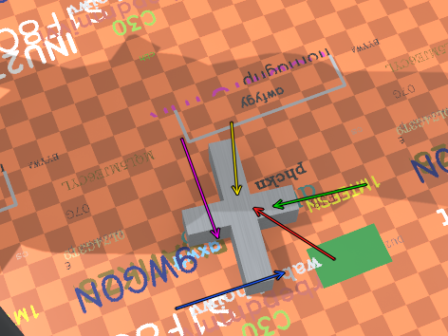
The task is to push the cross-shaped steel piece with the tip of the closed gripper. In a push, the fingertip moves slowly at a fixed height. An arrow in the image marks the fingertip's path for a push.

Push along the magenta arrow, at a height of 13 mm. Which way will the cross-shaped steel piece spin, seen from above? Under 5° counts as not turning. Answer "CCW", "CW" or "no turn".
CCW
